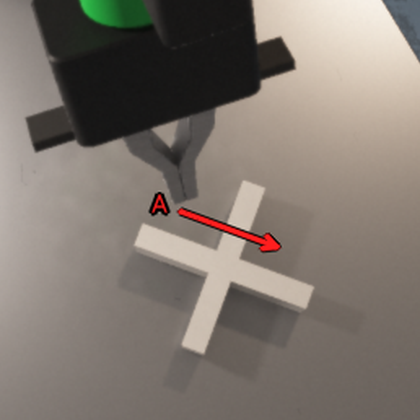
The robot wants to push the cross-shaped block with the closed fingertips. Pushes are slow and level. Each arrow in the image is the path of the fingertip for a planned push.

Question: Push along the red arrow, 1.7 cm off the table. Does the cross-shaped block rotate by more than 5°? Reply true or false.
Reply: true
